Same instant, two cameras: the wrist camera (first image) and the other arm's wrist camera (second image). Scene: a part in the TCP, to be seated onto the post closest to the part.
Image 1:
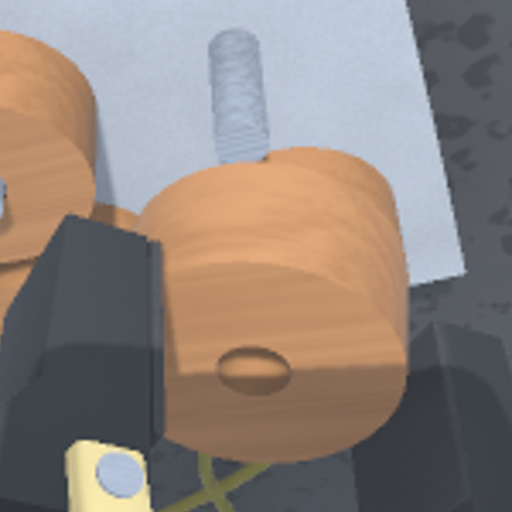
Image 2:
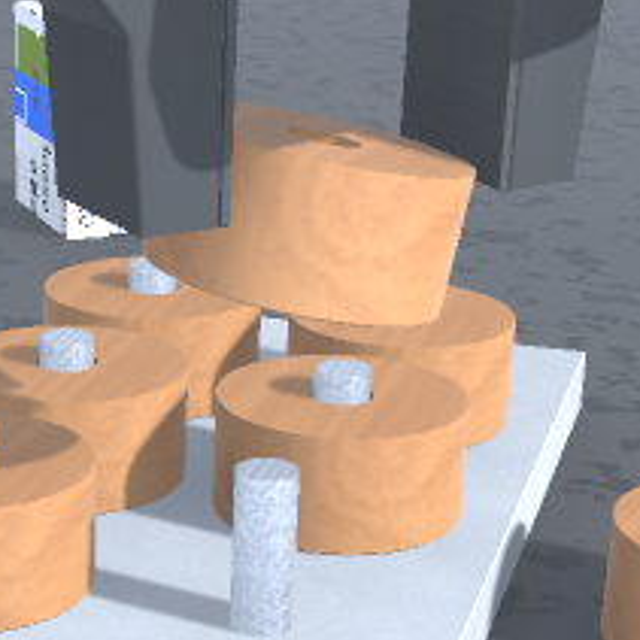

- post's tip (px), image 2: x=266, y=469
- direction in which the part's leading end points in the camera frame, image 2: [-0.19, 0.92, 0.34]
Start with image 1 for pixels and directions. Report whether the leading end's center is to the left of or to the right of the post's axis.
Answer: right
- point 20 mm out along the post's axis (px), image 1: x=251, y=254
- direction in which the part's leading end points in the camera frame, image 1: [0.15, -0.64, 0.76]
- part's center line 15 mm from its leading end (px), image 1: x=255, y=357
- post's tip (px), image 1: x=242, y=146
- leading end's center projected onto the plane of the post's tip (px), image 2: x=281, y=478
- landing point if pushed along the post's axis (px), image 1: x=253, y=131
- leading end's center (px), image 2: x=289, y=281
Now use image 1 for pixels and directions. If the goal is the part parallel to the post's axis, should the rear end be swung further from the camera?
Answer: yes
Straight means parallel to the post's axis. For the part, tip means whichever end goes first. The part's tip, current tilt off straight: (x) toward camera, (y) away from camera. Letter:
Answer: y
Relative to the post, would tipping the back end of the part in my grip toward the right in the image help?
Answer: Yes
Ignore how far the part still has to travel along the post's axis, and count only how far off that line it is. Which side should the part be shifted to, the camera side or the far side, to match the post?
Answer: The far side, 3 mm.
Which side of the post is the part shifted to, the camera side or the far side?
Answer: The camera side, 3 mm.
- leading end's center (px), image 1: x=266, y=269
